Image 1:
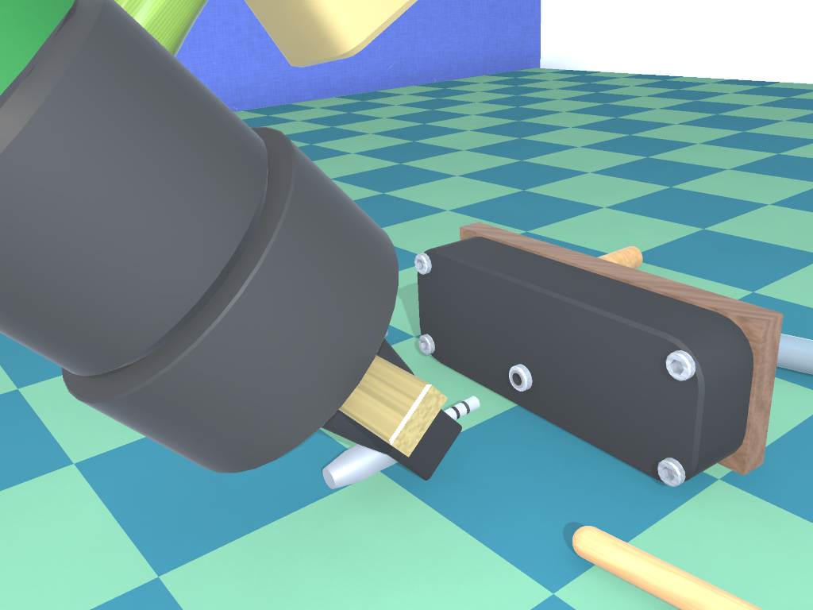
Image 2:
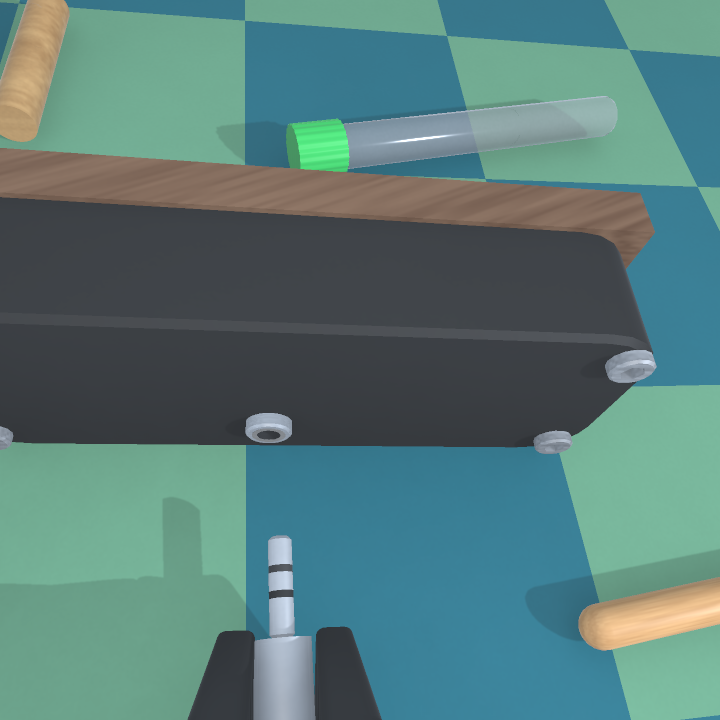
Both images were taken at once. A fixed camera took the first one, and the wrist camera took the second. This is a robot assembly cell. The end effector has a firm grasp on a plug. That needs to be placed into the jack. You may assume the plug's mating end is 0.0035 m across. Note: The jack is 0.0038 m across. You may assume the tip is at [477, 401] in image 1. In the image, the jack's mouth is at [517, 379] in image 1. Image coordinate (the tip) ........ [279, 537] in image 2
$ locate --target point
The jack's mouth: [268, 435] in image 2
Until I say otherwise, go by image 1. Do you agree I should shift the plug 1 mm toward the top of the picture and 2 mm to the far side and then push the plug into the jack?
Not yet. Swing the plug's back end 4° toward the top of the picture, pivoting on its tip. Then make that move, and guide it straight in.

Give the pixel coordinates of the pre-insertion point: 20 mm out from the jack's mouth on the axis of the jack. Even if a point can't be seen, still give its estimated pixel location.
[461, 402]

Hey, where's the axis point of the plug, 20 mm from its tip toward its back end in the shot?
[419, 431]

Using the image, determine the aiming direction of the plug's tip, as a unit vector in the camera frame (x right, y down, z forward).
[0.78, -0.32, 0.54]

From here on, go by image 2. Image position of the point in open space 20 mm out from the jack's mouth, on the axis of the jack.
[265, 561]

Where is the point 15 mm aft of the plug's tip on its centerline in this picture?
[282, 646]

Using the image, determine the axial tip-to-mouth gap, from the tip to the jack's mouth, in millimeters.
16

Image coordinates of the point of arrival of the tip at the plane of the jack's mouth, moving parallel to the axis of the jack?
[281, 435]

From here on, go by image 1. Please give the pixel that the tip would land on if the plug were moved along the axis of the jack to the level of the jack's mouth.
[522, 382]
